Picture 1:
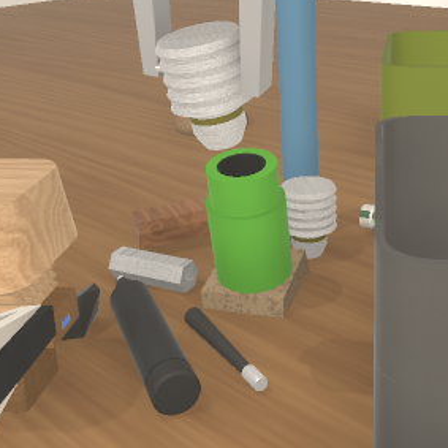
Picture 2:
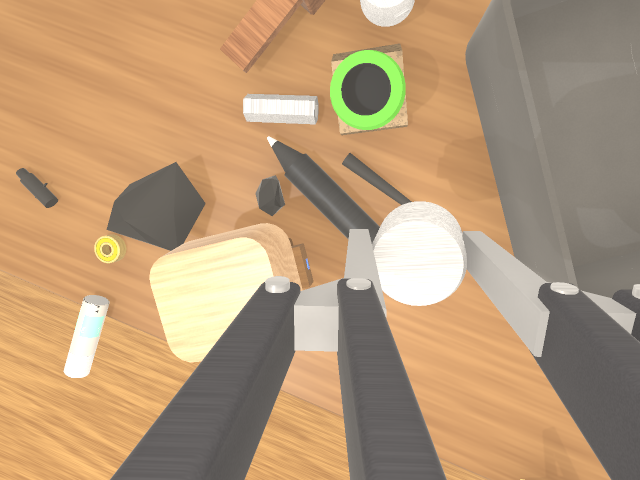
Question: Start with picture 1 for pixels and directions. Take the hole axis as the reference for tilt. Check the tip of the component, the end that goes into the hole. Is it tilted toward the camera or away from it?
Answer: Toward the camera
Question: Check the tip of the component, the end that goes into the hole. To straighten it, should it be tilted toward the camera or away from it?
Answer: Away from it
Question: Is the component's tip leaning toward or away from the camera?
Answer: It's leaning toward the camera.
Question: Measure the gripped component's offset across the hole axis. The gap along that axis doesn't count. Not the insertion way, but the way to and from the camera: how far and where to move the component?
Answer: 50.7 mm farther from the camera
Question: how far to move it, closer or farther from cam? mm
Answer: farther, 50.7 mm
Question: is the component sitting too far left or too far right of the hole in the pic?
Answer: too far left
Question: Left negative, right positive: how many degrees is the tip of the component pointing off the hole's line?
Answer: 6°
